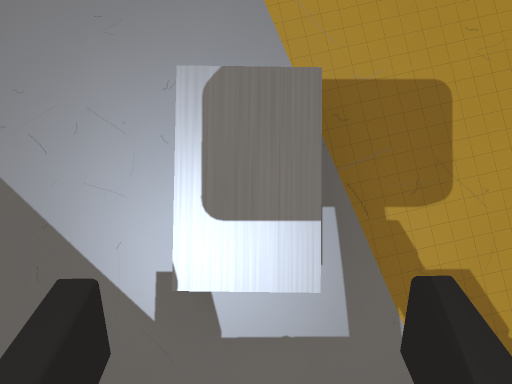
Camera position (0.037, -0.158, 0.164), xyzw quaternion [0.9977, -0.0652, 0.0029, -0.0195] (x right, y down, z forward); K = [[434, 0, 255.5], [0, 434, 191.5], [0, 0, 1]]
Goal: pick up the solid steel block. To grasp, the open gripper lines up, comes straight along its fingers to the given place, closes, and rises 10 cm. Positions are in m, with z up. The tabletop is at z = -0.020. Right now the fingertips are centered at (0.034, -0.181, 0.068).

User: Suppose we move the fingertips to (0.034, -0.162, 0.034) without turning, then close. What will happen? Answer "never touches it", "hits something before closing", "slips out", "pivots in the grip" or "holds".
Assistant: never touches it

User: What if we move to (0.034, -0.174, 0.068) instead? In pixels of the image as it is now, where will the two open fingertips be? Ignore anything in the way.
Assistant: (99, 285) and (397, 282)

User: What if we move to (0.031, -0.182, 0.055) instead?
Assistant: (108, 308) and (371, 306)

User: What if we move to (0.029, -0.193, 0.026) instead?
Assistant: (140, 324) and (347, 322)

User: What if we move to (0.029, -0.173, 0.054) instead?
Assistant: (99, 272) and (357, 270)

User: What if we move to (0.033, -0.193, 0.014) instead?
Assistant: (161, 312) and (351, 310)
